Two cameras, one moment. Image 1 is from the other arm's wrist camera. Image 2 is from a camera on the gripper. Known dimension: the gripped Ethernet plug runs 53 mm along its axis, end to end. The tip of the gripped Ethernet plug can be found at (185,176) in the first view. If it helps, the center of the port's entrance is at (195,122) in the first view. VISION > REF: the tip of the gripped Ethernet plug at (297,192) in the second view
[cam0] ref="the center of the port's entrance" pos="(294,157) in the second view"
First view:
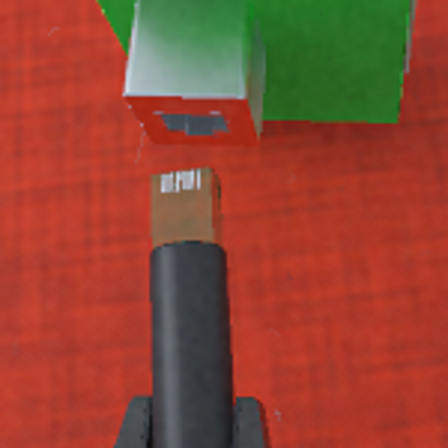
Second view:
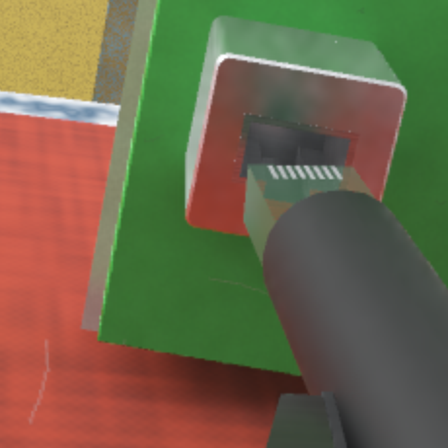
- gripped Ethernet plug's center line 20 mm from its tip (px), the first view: (189,277)
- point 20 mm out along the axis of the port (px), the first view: (185,220)
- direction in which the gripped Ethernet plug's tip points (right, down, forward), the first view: [-0.10, -0.95, 0.30]
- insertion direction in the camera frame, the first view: [0.04, -0.95, 0.30]
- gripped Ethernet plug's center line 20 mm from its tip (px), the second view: (345,280)
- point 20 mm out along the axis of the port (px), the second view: (313,226)
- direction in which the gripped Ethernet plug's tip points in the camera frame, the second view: [-0.10, -0.29, 0.95]
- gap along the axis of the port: 0.0112 m
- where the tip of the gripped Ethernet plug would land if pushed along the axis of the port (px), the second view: (288,157)
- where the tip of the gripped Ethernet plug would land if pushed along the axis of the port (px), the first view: (191,122)

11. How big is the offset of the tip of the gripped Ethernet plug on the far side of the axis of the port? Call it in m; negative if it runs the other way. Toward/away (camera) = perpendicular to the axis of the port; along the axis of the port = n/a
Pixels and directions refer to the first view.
+0.0002

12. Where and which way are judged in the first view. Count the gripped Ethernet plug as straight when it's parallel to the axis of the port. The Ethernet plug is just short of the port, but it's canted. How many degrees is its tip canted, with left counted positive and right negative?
+7°

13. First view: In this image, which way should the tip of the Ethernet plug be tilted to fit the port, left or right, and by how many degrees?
Right, 7 degrees

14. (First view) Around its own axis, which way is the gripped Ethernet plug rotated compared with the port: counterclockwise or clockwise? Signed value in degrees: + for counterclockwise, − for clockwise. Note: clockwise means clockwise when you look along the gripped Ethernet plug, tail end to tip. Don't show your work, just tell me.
+7

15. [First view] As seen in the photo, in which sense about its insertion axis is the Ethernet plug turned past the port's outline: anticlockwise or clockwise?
anticlockwise
